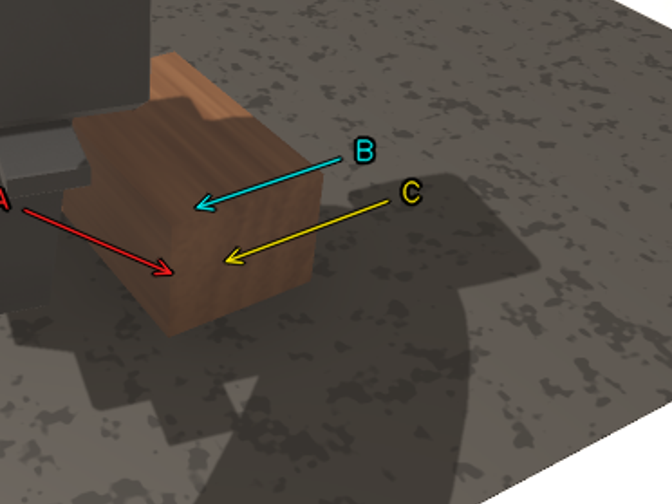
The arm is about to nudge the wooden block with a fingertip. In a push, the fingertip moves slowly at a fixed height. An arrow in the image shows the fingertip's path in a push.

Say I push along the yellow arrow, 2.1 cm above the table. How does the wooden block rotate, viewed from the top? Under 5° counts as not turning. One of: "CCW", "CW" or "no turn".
CW
